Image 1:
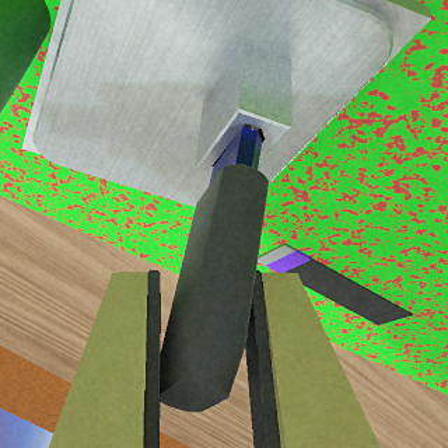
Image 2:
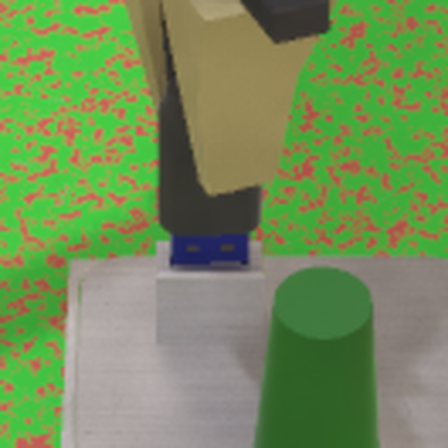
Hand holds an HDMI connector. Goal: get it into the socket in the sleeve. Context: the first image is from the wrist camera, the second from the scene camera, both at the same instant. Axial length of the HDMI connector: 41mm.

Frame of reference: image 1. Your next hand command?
Tilt the HDMI connector's rear end 6° right and 2° away from the camera, pivoting on its tip. Then push it straight in.
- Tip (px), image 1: (239,151)
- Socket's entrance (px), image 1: (240,150)
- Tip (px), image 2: (209,255)
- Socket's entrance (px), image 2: (209,256)
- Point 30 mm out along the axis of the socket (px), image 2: (210,123)
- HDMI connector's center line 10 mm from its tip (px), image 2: (210,216)
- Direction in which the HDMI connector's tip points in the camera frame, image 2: [-0.01, 0.69, 0.72]
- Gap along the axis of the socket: 0.4 mm
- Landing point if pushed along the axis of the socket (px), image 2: (209,257)
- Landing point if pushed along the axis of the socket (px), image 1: (239,149)
